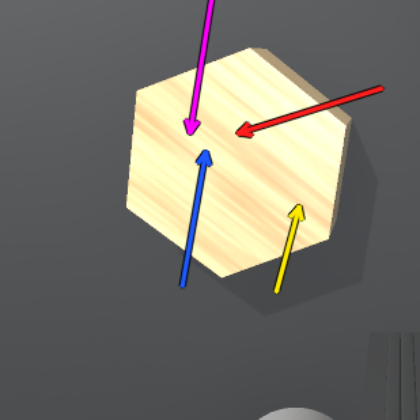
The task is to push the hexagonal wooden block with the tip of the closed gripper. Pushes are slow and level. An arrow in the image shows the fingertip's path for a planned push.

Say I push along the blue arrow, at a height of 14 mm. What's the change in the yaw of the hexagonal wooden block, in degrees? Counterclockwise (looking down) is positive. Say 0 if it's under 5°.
-20
